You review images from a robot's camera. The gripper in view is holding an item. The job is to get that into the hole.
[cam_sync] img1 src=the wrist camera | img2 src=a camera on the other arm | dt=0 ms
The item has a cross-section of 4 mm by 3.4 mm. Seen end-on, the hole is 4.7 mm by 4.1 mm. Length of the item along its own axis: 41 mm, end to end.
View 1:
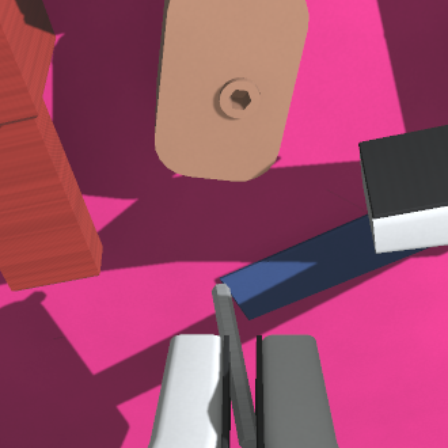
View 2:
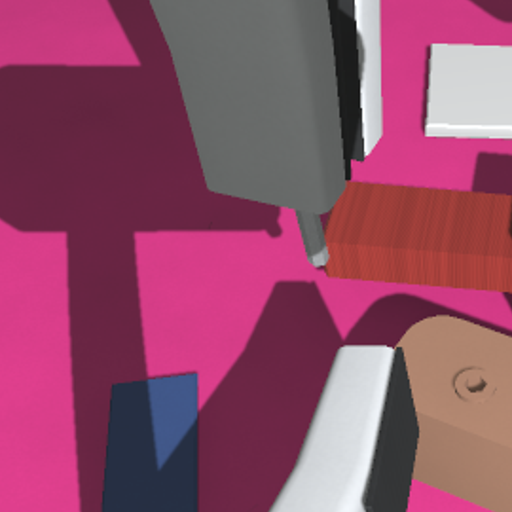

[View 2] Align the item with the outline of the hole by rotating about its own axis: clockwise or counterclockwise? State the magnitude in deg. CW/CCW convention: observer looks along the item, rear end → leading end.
Clockwise, 10°
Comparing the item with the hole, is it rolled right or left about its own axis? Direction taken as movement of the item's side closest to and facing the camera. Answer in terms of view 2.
Right
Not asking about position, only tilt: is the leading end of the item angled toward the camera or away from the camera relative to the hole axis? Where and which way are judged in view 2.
Away
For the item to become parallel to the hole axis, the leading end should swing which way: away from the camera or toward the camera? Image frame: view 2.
Toward
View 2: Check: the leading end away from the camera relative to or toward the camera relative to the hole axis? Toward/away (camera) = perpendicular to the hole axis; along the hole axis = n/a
Away
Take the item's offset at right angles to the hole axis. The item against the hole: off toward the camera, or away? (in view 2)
away
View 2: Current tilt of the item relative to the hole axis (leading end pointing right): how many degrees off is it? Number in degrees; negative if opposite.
3
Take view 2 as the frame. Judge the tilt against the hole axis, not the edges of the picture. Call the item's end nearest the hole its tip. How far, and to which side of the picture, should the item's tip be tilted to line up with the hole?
3° to the left
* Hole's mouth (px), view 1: (239, 99)
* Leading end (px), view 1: (220, 289)
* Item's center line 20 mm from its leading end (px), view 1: (233, 357)
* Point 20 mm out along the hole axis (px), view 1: (245, 155)
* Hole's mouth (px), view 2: (475, 384)
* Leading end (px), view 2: (318, 260)
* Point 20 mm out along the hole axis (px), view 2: (476, 312)
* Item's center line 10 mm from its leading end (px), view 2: (309, 221)
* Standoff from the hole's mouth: 19.4 mm
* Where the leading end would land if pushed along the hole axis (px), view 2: (330, 331)
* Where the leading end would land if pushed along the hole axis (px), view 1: (217, 232)
